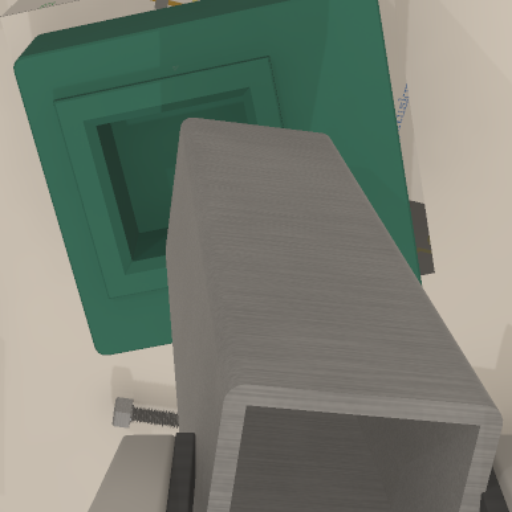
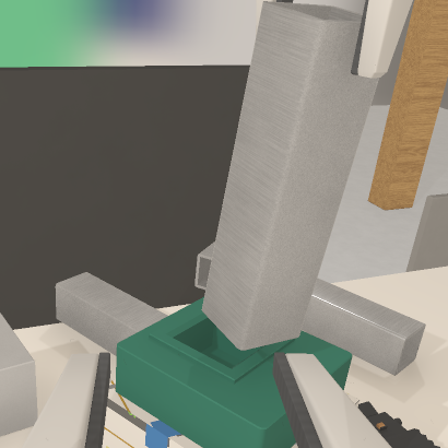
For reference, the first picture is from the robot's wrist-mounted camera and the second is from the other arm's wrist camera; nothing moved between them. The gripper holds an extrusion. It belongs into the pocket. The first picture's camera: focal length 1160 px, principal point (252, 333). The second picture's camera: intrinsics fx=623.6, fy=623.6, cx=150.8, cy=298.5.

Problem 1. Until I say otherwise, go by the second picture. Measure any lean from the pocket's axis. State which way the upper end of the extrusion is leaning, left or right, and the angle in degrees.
Right, 5 degrees
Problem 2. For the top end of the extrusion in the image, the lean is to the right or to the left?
right
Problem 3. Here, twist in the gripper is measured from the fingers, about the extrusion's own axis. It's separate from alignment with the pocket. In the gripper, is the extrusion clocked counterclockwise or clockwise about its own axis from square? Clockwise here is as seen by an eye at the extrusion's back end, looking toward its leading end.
clockwise
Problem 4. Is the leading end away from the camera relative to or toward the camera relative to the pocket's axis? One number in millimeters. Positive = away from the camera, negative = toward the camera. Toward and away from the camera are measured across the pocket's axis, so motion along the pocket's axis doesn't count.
-8.1
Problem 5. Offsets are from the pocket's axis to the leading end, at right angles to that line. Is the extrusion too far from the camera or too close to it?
Too close to the camera, by 8.1 mm.
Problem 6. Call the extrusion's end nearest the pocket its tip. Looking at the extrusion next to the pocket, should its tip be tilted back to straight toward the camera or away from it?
Its tip should be tilted back toward the camera.
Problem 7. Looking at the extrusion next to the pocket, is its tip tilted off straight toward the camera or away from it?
Its tip is tilted off away from the camera.
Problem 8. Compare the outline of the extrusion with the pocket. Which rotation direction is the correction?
Counterclockwise
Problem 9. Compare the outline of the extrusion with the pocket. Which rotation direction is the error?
Clockwise
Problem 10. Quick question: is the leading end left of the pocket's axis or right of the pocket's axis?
right
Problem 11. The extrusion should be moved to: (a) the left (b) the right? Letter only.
a
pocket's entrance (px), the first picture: (185, 184)
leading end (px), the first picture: (247, 198)
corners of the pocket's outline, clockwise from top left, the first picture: (94, 128), (242, 98), (271, 238), (131, 265)
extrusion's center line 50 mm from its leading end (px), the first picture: (275, 291)
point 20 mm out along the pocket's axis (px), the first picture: (180, 216)
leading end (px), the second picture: (249, 322)
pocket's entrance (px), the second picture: (222, 335)
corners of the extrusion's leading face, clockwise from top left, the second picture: (199, 308), (258, 297), (301, 336), (240, 351)
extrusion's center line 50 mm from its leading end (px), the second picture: (278, 210)
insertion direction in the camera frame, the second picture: [-0.05, 0.87, 0.49]
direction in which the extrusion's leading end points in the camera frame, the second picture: [-0.12, 0.83, 0.54]
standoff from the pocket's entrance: 13.0 mm
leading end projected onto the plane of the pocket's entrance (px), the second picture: (245, 348)
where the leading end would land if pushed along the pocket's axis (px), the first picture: (247, 178)
